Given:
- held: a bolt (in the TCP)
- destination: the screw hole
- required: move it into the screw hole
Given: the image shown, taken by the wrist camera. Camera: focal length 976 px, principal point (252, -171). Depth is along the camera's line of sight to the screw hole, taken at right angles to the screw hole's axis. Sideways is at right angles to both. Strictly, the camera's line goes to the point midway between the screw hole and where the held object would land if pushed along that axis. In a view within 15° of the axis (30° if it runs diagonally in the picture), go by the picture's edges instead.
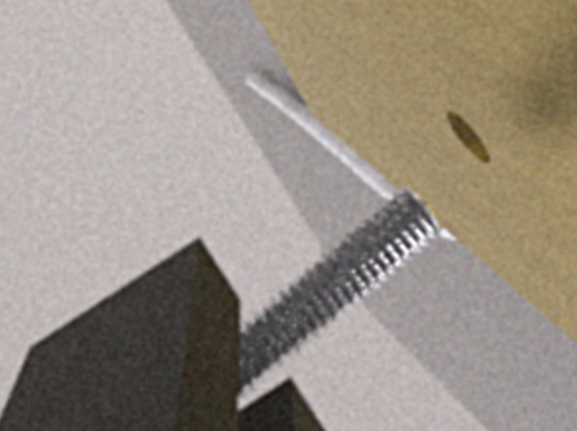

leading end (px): (423, 208)
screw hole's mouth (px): (467, 136)
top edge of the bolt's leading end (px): (405, 184)
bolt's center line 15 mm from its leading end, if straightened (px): (309, 304)
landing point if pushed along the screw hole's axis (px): (477, 163)
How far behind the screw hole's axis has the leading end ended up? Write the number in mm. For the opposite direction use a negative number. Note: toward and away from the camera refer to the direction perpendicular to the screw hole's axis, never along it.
3.6
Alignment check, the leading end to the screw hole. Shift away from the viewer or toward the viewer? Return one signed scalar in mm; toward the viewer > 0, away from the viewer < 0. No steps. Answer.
3.6
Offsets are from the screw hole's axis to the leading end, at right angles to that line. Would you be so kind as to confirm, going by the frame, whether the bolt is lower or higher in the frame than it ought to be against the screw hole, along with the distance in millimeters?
Lower, 2.6 mm
